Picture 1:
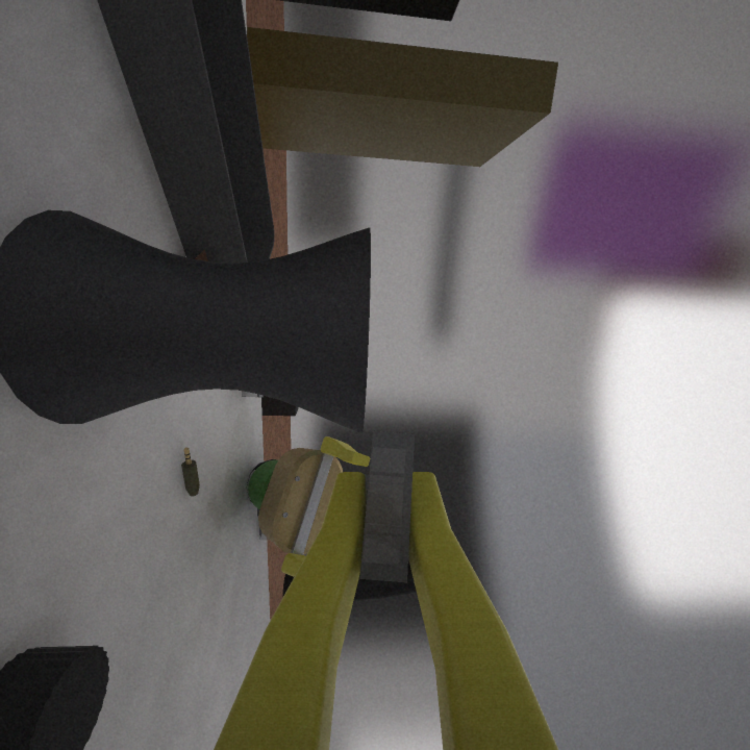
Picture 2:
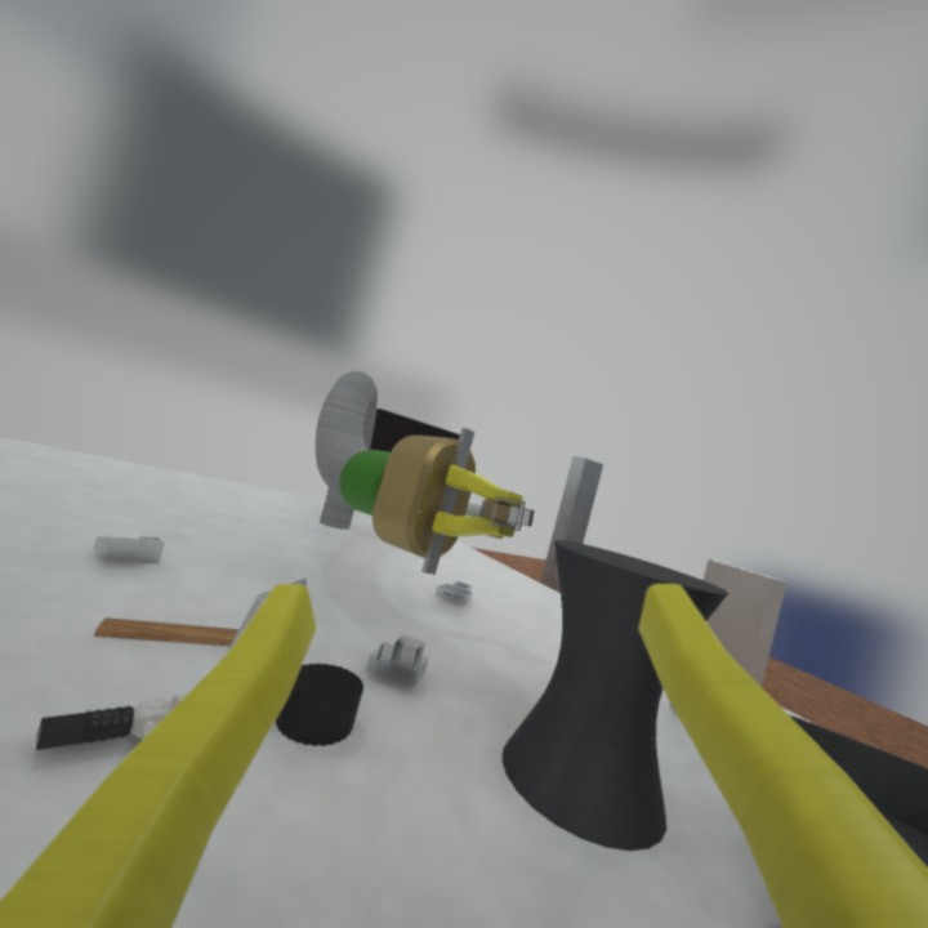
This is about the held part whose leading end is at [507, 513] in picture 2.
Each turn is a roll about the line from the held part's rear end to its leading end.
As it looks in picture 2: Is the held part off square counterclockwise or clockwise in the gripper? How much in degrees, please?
Counterclockwise, 4 degrees

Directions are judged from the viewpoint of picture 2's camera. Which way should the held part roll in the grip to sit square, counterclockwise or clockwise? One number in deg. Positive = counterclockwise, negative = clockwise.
-4

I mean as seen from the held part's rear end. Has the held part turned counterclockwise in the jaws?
No

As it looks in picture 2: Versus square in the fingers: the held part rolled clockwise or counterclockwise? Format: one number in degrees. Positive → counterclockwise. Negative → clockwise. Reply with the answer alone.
4
